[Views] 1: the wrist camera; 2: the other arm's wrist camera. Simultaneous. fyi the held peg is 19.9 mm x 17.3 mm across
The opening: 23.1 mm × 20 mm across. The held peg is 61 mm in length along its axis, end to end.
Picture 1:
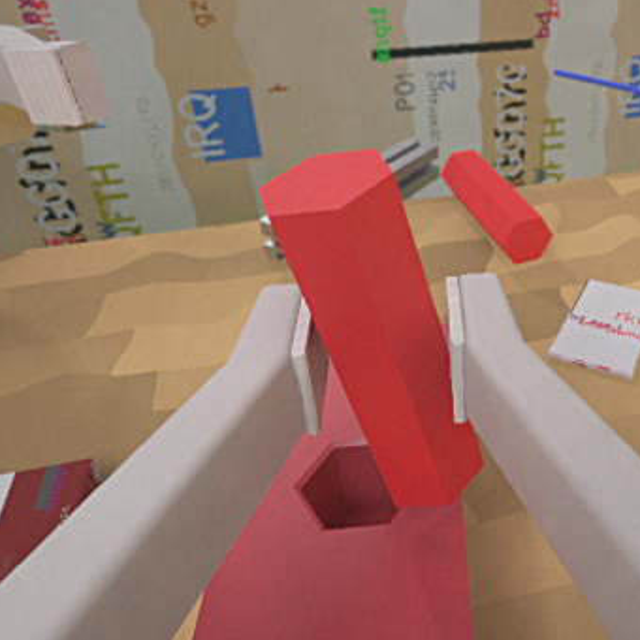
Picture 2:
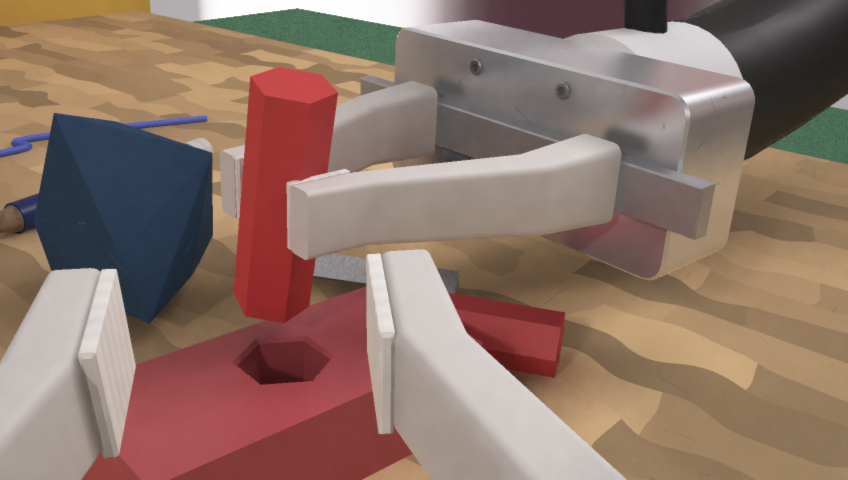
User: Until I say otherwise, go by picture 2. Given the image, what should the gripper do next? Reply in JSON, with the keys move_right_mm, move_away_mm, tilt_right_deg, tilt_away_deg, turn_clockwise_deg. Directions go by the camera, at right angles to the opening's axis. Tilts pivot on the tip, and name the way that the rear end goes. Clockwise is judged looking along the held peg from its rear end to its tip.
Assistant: {"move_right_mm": 2.9, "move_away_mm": -15.3, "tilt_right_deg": -6, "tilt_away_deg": 10, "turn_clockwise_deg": -14}
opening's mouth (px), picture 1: (359,480)
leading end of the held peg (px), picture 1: (432,466)
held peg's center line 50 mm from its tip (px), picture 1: (348,244)
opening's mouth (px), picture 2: (283,358)
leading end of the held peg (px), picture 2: (271,300)
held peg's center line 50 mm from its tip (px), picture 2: (289,127)
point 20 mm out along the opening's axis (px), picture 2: (282,287)
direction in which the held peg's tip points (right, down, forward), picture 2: [-0.18, 0.83, 0.53]
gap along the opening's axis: 8.7 mm
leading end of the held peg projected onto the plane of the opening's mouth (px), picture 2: (272,329)
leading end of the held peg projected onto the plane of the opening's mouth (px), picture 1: (434,497)
